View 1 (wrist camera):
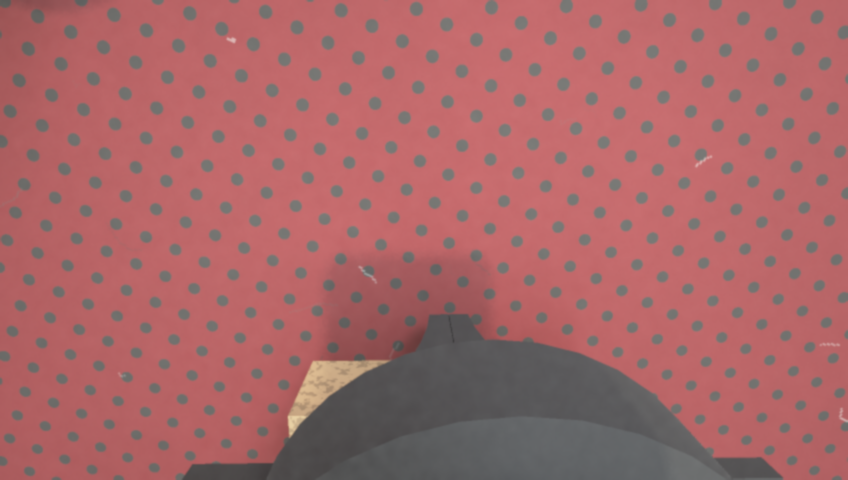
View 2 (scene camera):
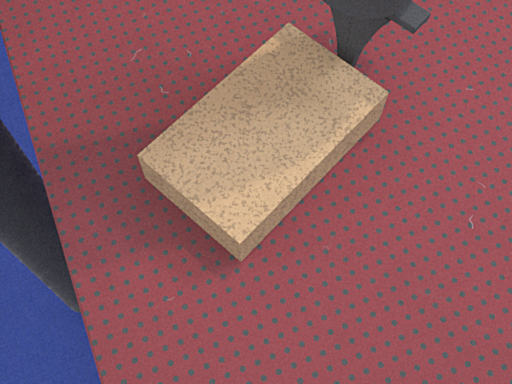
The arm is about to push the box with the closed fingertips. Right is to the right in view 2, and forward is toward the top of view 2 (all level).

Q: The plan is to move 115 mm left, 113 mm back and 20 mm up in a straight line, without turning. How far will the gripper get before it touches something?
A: About 12 mm
